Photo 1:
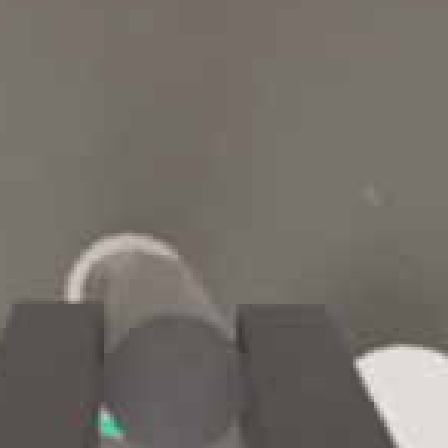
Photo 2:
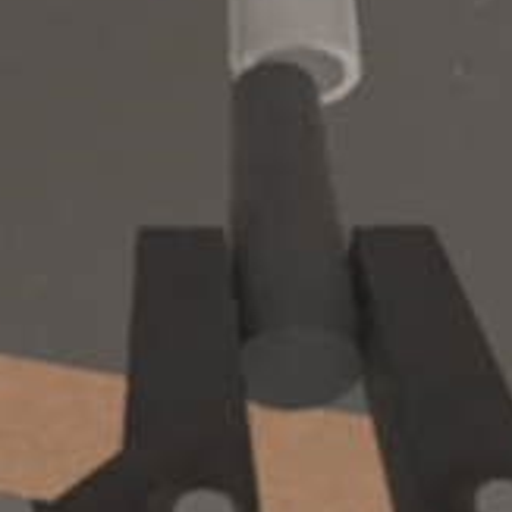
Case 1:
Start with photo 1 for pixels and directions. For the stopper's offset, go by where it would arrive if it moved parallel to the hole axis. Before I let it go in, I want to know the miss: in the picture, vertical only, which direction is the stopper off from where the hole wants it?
Down
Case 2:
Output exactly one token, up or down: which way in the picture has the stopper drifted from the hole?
down
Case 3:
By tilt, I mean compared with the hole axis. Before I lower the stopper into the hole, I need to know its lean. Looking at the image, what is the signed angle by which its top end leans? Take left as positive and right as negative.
-1.5°
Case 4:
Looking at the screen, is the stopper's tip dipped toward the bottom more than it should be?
No
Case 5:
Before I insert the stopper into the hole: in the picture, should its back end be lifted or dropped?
Lifted
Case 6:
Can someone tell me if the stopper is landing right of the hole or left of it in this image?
It's landing right of it.
